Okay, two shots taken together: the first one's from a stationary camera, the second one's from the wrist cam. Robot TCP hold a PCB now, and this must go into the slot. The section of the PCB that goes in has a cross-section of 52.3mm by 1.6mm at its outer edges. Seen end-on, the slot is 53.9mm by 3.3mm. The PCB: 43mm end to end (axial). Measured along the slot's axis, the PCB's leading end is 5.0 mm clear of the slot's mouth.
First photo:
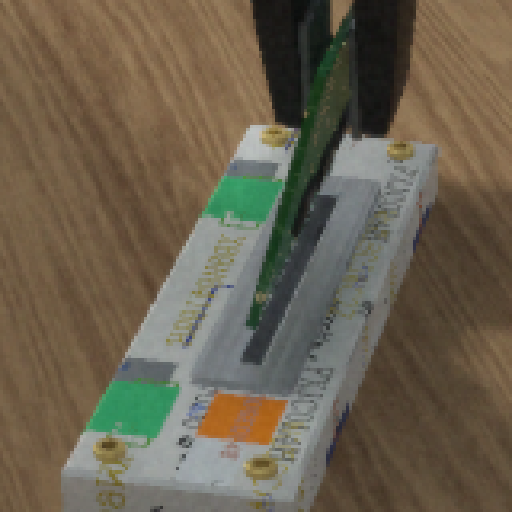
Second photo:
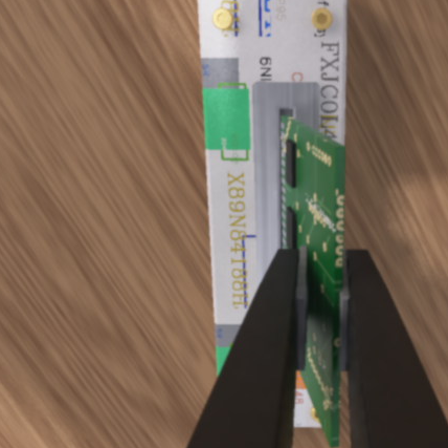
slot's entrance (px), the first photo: (291, 272)
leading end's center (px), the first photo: (291, 243)
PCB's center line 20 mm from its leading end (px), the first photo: (322, 131)
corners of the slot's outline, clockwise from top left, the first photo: (319, 191), (339, 193), (260, 362), (238, 359)
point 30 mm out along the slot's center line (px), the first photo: (288, 92)
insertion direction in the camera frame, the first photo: [-0.05, 0.80, 0.60]
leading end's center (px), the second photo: (285, 230)
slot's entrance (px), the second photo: (287, 224)
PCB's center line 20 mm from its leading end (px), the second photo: (305, 260)
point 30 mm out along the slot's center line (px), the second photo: (277, 270)
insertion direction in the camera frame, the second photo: [0.02, -0.29, 0.96]
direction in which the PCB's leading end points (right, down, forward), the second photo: [-0.24, -0.29, 0.93]
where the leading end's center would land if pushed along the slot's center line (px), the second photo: (287, 224)
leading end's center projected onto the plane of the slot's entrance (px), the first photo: (291, 272)
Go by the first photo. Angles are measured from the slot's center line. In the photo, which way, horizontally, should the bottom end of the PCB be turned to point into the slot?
Right
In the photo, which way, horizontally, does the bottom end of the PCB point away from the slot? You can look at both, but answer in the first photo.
Left
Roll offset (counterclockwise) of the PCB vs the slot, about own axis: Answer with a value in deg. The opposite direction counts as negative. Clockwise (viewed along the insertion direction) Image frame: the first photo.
0
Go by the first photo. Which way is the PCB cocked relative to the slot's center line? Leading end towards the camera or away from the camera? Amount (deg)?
4° away
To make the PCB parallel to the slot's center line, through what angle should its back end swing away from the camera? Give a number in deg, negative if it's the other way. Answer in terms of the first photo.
4
